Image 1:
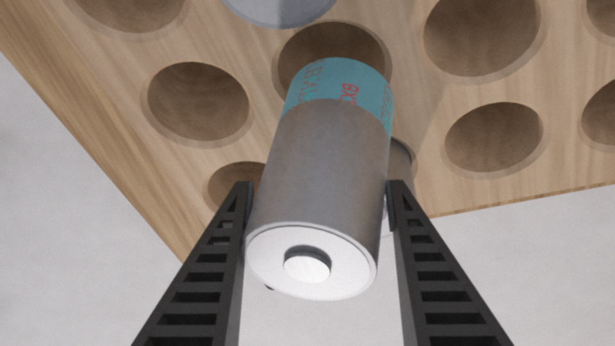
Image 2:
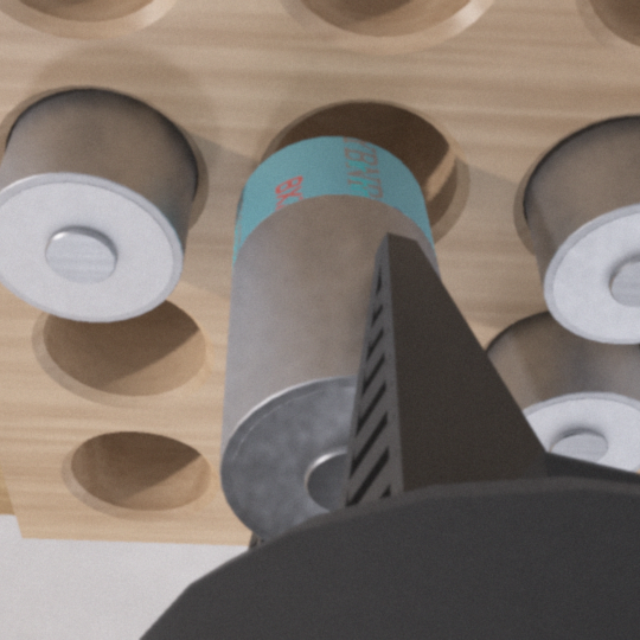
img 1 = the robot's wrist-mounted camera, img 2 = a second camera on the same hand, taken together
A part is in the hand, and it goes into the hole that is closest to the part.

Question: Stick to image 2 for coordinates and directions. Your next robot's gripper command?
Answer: Swing the part's tail end 3 degrees left and 9 degrees farther from the camera, pivoting on its tip. Move the part 5.7 mm right and 0.8 mm closer to the camera. Then guide it straight in.
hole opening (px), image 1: x=331, y=73
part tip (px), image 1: x=340, y=100
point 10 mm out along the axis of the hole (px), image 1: x=332, y=92
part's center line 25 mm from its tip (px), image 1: x=329, y=157
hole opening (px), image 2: x=362, y=189
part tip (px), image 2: x=330, y=221
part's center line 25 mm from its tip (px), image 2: x=337, y=306
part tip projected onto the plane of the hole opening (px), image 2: x=330, y=193
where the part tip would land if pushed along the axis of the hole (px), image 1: x=339, y=85
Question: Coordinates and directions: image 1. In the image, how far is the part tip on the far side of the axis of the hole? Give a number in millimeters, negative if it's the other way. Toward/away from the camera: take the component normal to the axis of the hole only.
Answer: 5.2
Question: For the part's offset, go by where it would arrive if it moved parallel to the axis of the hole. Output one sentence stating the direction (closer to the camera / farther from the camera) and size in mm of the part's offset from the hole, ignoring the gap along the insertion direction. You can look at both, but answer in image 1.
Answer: The part is 5.2 mm farther from the camera.
